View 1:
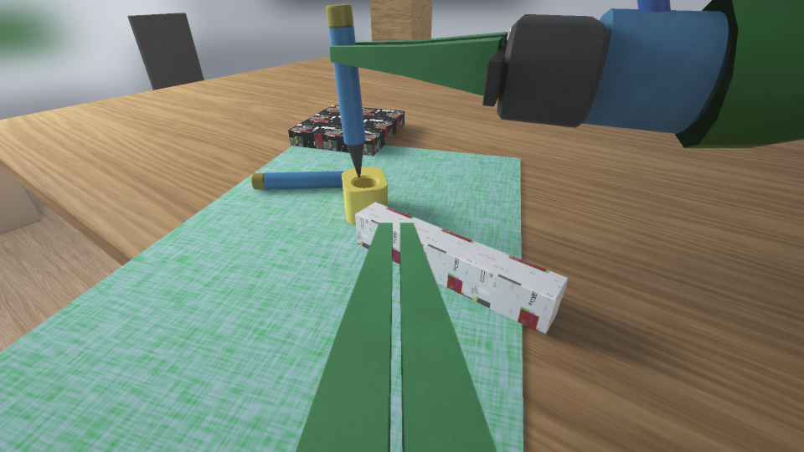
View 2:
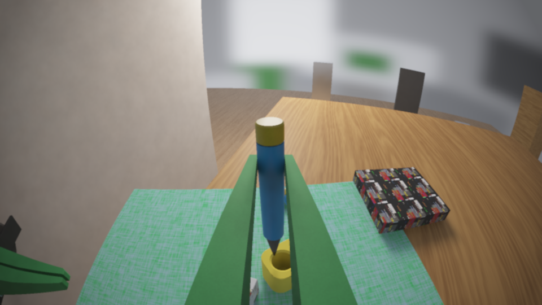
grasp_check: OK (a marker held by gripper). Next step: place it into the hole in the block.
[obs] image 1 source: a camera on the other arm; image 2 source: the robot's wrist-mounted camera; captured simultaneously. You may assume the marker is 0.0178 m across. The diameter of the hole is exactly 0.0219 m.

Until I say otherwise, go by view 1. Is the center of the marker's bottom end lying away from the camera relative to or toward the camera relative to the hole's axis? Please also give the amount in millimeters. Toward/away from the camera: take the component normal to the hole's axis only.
Toward, 6.7 mm

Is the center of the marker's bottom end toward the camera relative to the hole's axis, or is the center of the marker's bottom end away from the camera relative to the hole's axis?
Toward

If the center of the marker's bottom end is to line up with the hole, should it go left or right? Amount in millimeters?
Right, 4.9 mm

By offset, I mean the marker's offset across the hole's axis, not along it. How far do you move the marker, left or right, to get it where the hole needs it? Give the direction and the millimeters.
4.9 mm right

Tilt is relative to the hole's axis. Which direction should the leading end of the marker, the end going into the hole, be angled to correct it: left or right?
left

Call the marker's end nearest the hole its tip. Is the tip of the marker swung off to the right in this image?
Yes.
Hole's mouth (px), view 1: [365, 181]
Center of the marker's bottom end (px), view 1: [359, 177]
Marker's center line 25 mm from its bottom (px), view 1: [356, 150]
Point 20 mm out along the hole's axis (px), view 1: [363, 160]
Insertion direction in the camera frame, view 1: [0.01, 0.85, 0.53]
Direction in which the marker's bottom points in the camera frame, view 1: [0.05, 0.84, 0.54]
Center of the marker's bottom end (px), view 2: [274, 255]
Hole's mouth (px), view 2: [282, 260]
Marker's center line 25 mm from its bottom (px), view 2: [273, 238]
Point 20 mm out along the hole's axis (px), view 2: [283, 248]
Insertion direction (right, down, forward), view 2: [0.01, 0.87, 0.50]
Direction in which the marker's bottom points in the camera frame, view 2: [0.03, 0.89, 0.46]
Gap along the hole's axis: 7.4 mm
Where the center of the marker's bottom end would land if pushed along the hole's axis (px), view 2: [274, 258]
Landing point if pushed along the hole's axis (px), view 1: [359, 185]
